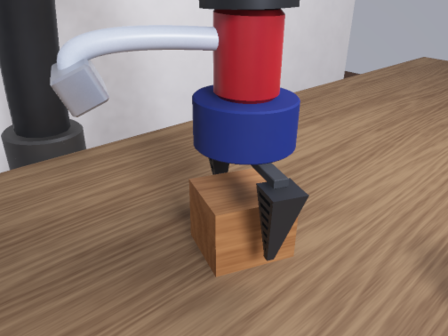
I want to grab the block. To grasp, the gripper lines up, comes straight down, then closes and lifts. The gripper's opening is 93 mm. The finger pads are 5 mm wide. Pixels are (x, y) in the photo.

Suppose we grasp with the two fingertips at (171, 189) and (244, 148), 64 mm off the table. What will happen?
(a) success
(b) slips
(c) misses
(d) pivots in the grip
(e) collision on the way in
c
